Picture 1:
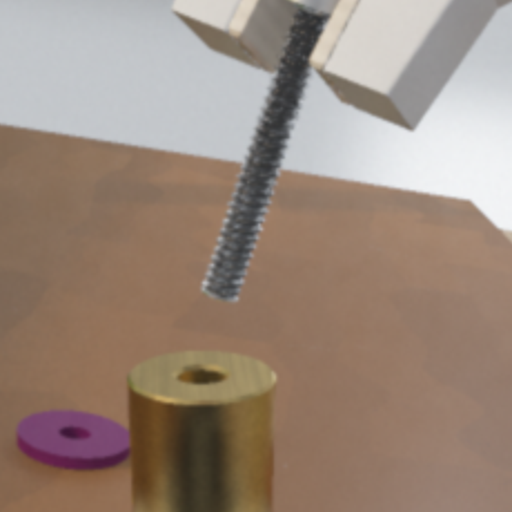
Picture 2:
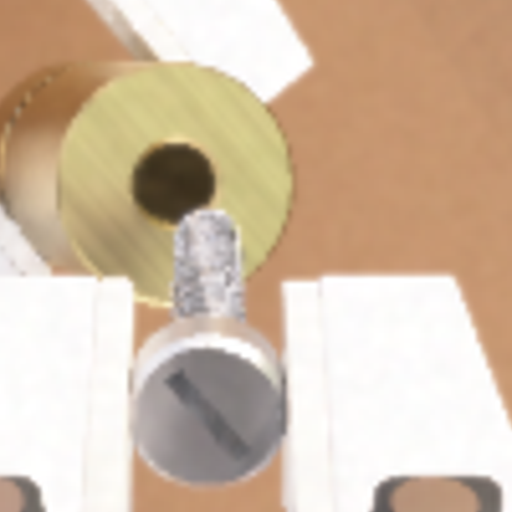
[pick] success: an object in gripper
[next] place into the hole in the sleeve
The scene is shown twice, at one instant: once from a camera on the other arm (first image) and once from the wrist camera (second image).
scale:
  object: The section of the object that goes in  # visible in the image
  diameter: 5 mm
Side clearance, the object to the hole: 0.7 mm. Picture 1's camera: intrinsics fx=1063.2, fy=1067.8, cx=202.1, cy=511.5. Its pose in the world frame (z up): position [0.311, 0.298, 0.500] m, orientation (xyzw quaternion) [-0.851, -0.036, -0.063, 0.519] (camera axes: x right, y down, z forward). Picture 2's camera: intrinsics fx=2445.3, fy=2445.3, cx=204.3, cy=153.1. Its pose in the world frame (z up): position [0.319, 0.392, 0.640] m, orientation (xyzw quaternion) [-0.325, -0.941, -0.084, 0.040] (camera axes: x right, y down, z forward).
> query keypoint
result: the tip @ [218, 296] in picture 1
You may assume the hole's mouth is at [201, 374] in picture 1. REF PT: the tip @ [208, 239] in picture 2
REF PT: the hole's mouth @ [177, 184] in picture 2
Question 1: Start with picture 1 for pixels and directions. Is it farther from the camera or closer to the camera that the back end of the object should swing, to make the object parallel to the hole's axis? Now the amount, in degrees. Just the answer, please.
0 degrees

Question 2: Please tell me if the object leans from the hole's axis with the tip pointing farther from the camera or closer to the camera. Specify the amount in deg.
0 degrees

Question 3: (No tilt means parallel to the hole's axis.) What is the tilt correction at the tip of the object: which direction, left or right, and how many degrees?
Right, 18°

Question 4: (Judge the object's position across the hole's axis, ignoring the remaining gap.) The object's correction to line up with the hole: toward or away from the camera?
Toward

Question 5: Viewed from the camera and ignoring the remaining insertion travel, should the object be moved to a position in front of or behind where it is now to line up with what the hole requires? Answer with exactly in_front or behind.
in_front
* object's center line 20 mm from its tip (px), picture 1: [271, 137]
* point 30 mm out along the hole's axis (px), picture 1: [200, 126]
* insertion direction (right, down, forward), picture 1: [0.00, 0.89, 0.46]
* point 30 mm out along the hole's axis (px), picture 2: [284, 205]
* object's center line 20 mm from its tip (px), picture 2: [207, 318]
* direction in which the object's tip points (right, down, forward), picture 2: [0.00, -0.23, 0.97]
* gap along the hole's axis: 9 mm
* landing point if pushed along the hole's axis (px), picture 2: [178, 230]
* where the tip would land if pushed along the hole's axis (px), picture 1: [218, 366]
